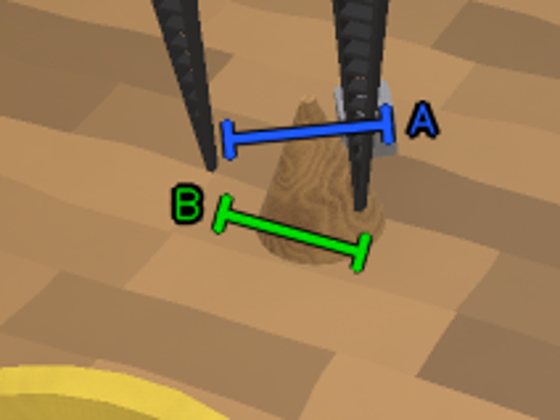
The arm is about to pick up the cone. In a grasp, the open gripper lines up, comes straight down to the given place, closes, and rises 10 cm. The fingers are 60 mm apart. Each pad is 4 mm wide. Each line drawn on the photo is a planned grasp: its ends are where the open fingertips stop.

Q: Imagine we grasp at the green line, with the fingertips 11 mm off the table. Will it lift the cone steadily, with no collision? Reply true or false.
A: false
